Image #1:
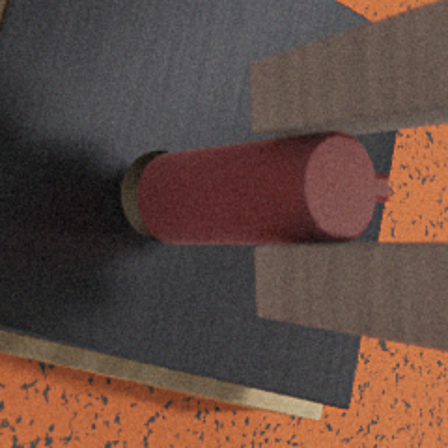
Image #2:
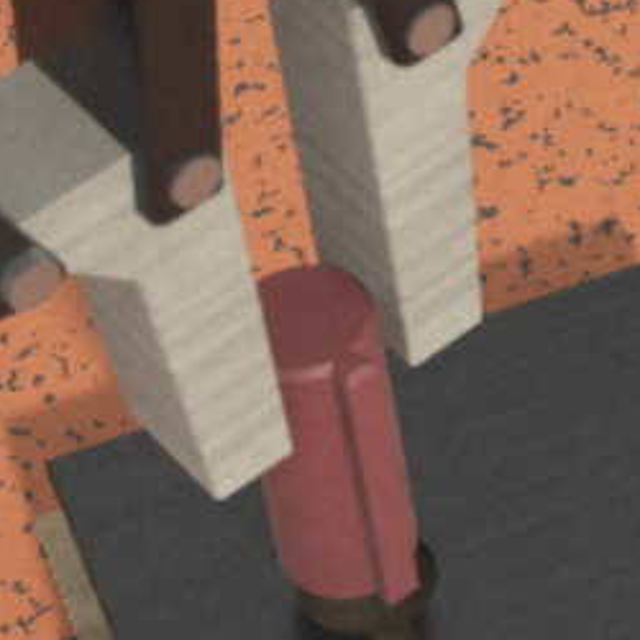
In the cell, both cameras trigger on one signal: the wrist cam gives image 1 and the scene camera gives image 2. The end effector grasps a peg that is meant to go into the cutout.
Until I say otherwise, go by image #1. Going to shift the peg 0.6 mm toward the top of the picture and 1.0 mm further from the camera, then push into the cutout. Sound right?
No. Swing the peg's tail end 4° toward the top of the picture and 3° nearer to the camera, pivoting on its tip. Turn it 18° clockwise, as seen from its tail end. Then make that move, and guide it straight in.
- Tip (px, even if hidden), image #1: [173, 198]
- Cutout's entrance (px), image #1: [163, 196]
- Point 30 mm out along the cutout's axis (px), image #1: [286, 172]
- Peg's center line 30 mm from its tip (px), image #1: [318, 188]
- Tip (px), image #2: [348, 545]
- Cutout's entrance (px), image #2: [366, 578]
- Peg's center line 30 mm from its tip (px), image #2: [306, 345]
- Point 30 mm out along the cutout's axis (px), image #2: [327, 359]
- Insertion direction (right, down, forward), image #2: [0.05, 0.71, 0.70]
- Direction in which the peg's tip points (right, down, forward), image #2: [0.05, 0.65, 0.76]
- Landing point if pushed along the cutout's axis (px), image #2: [354, 577]
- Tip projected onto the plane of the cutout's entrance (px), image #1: [157, 201]
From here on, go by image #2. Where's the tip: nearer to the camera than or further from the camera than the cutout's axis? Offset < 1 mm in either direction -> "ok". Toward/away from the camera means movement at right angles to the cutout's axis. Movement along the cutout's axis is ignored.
ok
